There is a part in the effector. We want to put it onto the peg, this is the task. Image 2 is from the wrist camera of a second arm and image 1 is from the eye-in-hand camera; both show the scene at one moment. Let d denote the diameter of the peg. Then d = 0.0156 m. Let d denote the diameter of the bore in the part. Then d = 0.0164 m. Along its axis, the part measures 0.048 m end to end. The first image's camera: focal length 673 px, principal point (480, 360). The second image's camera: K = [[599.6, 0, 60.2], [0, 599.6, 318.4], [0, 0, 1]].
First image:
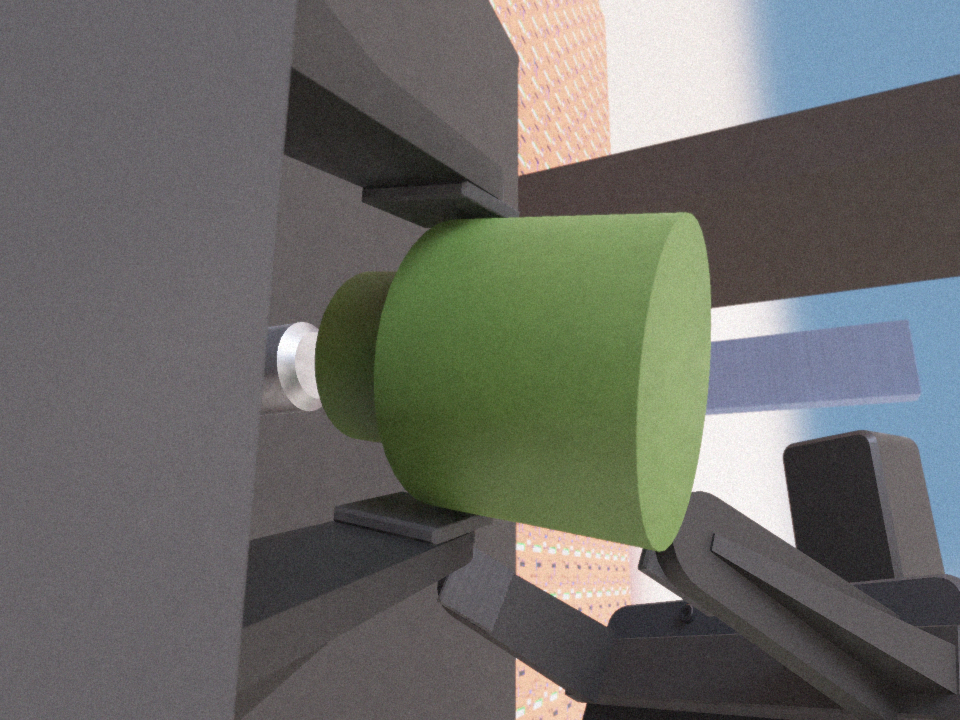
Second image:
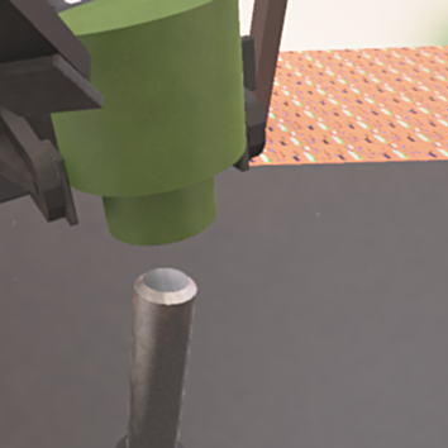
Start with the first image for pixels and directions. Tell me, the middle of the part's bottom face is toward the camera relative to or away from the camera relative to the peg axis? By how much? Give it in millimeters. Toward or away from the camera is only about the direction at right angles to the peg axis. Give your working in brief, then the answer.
The first image: leading end at (370, 355), peg at (316, 365)
The second image: leading end at (161, 219), peg at (165, 280)
Let g be the gap along the axis, d the offset away from the first image's camera, and s the offset downward in the first image
s ≈ -0.4 mm
In the first image it looks 8.3 mm out along the axis: 0.8 g + 0.6 d = 8.3
In the second image it looks 14.6 mm out along the axis: 0.85 g - 0.45 d - 0.28 s = 14.6
Solving: g = 14.3 mm, d = -5.2 mm
Final answer: Toward, 5.2 mm

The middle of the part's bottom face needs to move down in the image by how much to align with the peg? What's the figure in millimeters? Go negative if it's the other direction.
0.4

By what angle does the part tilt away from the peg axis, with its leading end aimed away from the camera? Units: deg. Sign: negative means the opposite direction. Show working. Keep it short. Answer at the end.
If it were straight, the part would be seen about 57° from end-on
It's seen about 53° from end-on
Its tail end leans 57 - 53 = 4° toward the camera, so its leading end points away from the camera
Final answer: 4
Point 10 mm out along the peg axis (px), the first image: (365, 359)
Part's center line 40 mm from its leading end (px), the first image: (620, 377)
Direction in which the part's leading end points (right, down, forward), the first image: [-0.88, -0.07, 0.47]
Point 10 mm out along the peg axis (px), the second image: (169, 244)
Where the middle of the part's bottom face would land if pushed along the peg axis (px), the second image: (157, 269)
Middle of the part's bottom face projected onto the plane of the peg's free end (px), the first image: (297, 365)
